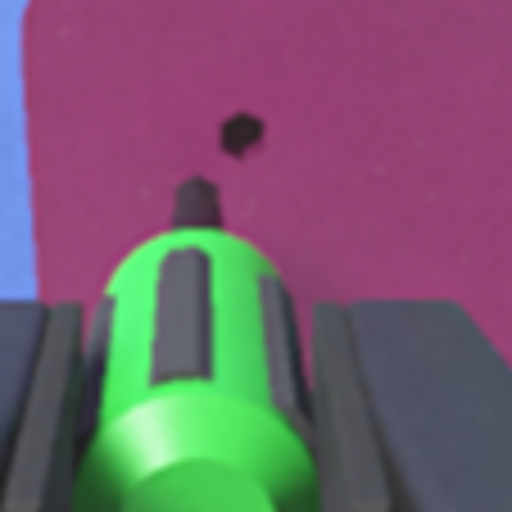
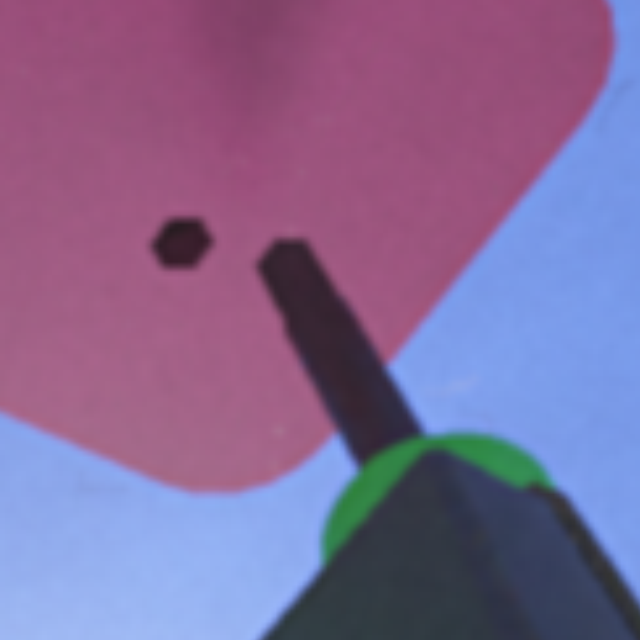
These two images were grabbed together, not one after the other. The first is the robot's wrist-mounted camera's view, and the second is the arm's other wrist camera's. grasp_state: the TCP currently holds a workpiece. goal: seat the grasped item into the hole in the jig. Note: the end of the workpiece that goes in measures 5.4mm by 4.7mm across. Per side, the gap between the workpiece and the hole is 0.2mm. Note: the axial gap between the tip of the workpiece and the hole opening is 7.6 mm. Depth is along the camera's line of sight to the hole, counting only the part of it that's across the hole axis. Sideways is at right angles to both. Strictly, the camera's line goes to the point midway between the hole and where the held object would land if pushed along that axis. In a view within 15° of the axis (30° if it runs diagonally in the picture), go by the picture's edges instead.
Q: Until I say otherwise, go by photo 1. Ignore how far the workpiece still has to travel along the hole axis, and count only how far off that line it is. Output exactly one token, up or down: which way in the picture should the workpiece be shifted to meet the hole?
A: up

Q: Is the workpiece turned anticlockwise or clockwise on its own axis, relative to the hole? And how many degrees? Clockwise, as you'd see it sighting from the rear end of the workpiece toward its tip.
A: clockwise, 3°

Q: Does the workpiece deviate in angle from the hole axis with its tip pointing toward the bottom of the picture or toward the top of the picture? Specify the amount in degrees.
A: up, 2°

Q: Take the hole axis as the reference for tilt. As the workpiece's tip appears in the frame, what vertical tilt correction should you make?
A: Tip tilted down
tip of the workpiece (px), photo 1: (197, 198)
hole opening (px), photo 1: (243, 136)
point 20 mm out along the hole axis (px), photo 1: (247, 172)
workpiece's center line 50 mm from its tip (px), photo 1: (197, 361)
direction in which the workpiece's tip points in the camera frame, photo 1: [0.00, -0.25, 0.97]
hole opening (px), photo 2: (181, 243)
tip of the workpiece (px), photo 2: (285, 263)
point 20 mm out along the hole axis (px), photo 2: (229, 363)
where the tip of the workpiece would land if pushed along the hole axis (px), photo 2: (265, 220)
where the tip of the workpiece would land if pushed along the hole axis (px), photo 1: (197, 183)

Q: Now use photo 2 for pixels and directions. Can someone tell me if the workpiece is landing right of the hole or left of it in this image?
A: It's landing right of it.

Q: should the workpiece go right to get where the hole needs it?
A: no
